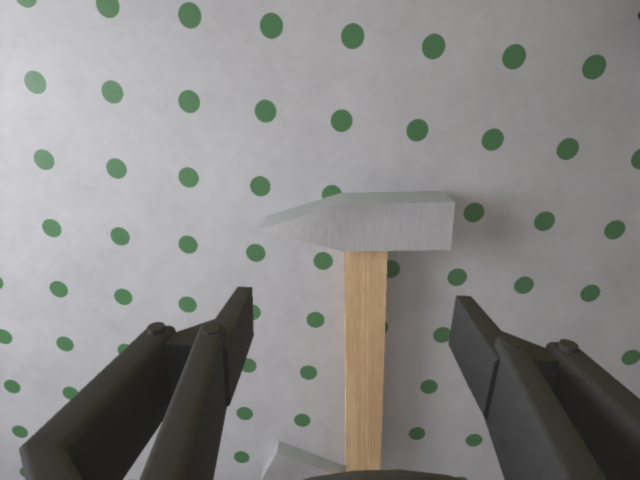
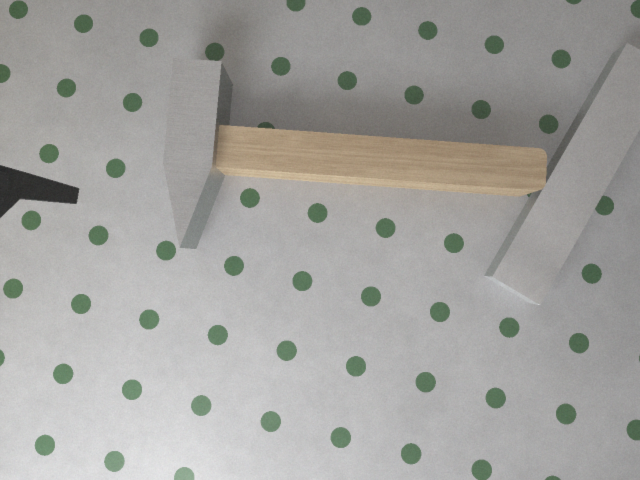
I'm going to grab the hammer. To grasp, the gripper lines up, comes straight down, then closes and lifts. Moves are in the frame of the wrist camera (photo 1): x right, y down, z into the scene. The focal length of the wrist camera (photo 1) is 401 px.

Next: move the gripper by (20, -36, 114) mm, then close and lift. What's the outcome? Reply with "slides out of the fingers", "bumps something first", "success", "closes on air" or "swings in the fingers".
bumps something first
